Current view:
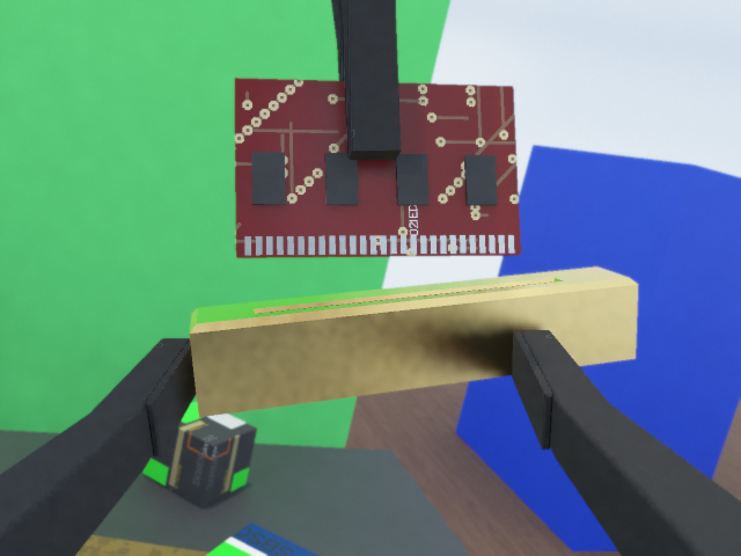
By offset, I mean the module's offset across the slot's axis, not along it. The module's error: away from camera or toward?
Away from the camera.
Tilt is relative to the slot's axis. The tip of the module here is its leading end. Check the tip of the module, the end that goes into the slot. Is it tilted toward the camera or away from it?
Toward the camera
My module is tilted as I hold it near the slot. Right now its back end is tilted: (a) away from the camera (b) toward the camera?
a
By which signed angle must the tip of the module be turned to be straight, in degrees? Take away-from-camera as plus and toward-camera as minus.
+17°
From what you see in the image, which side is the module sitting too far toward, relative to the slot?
The left
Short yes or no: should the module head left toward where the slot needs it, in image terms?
No
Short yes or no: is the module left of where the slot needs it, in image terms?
Yes
